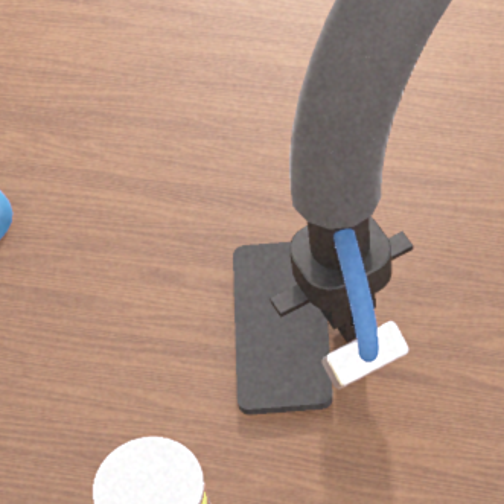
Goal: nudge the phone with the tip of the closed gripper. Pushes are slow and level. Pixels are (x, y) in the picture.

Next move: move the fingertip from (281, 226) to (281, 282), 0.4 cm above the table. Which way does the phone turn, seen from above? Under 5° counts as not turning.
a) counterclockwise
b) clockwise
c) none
c

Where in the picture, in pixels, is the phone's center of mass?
(281, 324)
